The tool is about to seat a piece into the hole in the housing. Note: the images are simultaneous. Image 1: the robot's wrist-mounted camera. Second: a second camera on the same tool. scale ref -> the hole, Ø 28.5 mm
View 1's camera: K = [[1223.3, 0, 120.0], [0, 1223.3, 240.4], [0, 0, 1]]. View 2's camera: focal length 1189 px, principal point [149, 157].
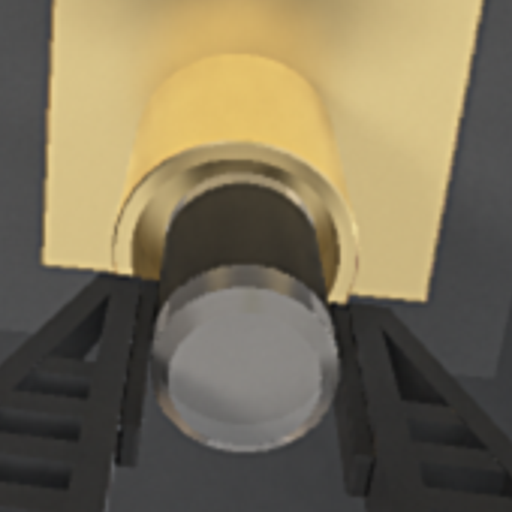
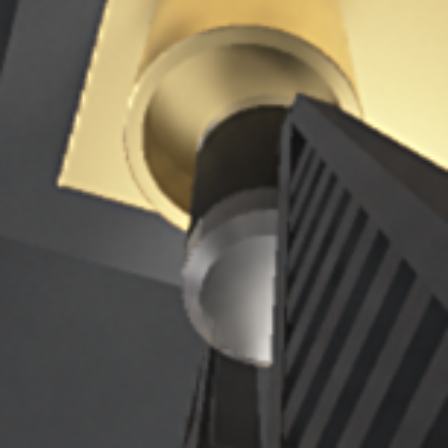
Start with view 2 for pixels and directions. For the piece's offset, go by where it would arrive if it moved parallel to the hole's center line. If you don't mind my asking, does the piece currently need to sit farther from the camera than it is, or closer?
closer

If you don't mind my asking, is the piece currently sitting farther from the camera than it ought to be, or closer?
farther

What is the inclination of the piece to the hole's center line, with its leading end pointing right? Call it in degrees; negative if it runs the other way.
-0.3

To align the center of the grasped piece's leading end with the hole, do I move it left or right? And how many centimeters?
left, 0.4 cm

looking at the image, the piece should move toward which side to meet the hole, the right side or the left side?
the left side

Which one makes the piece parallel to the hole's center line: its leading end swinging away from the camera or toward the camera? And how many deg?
away, 0.5 degrees
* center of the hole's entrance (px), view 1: [234, 257]
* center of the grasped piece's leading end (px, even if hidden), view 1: [240, 237]
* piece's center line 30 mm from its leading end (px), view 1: [243, 345]
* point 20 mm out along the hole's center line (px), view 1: [234, 326]
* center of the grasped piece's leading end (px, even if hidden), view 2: [269, 156]
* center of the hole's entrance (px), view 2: [243, 140]
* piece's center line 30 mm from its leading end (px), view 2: [272, 264]
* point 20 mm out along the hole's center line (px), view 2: [241, 203]
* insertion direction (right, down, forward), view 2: [0.09, -0.40, 0.91]
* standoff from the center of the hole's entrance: 0.2 cm
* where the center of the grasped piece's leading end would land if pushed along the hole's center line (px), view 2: [269, 150]
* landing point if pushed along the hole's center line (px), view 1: [239, 231]

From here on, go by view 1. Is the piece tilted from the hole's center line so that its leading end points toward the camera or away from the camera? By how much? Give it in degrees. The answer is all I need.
away, 0.4 degrees
